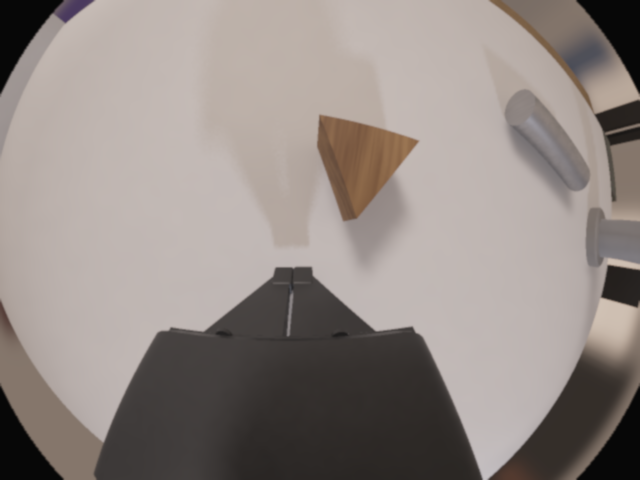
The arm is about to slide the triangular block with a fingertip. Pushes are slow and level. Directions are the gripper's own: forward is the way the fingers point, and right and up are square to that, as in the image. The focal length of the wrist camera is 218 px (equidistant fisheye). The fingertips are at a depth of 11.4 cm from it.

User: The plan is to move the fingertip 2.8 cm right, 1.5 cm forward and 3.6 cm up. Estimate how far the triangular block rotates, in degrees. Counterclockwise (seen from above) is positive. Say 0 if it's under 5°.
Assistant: 29

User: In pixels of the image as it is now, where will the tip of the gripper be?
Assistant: (345, 196)
